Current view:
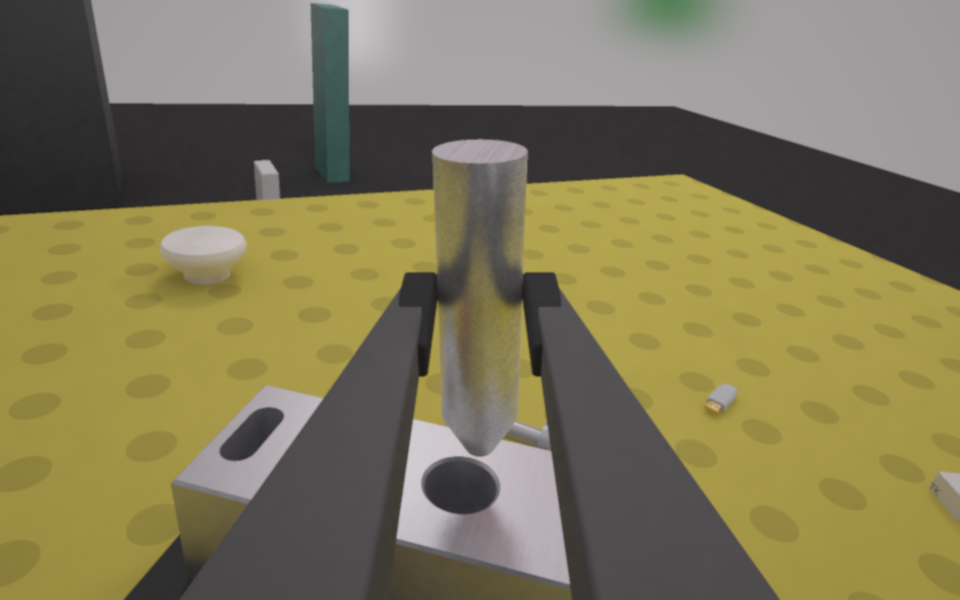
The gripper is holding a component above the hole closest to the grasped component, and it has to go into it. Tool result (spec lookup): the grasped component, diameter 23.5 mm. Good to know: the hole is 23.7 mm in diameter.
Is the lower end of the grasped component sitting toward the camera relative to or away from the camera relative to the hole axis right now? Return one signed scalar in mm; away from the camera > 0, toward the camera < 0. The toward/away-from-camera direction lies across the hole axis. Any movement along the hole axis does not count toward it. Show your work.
Tip at (479, 447), hole at (460, 483)
Gap along the axis ≈ 13.2 mm
Pushed straight in, it lands at (476, 477)
Its miss has a component of 7.6 px away from the camera
Scale that way ≈ 2.22 px/mm
Offset = 7.6 / 2.22 = 3.4 mm
Answer: +3.4
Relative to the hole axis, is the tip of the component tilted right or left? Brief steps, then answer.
Tip at (479, 447)
50 mm back along its center line: (479, 309)
If it were straight, that would be at (496, 310)
The difference has a component of 16.9 px left
At about 3.56 px/mm, that's 16.9 / 3.56 = 4.7 mm
Its top leans asin(4.7 / 50) = 5° that way, so its tip points right
Answer: Right
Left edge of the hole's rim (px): (424, 479)
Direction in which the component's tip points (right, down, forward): [0.00, 0.89, 0.46]
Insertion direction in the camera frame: [-0.09, 0.88, 0.46]
